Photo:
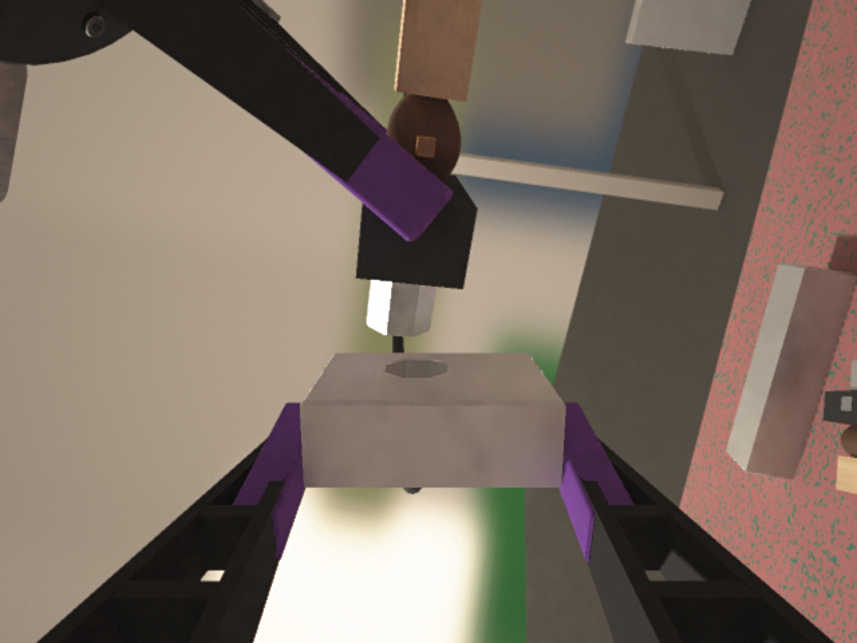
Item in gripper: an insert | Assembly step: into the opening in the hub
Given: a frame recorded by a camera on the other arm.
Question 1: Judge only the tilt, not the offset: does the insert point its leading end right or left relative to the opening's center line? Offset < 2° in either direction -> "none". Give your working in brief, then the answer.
Leading end at (398, 323)
50 mm back along its center line: (434, 41)
If it were straight, that would be at (395, 49)
The difference has a component of 38.2 px right
At about 5.91 px/mm, that's 38.2 / 5.91 = 6.5 mm
Its back end leans asin(6.5 / 50) = 7° that way, so its leading end points left
Answer: Left
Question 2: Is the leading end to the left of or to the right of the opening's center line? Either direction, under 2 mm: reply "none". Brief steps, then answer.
Leading end at (398, 323), opening at (417, 367)
Gap along the axis ≈ 9.8 mm
Pushed straight in, it lands at (398, 370)
Its miss has a component of 18.3 px left
Scale that way ≈ 4.9 px/mm
Offset = 18.3 / 4.9 = 3.7 mm
Answer: Left
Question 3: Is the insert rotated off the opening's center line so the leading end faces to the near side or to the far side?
Far side
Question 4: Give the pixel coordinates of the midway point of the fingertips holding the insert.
(444, 216)
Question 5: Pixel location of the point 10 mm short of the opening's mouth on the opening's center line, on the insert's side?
(416, 319)
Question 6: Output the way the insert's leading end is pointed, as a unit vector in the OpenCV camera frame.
[-0.14, 0.90, 0.41]
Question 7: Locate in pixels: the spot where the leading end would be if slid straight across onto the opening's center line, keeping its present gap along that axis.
(416, 320)
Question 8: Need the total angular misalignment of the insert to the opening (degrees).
15°
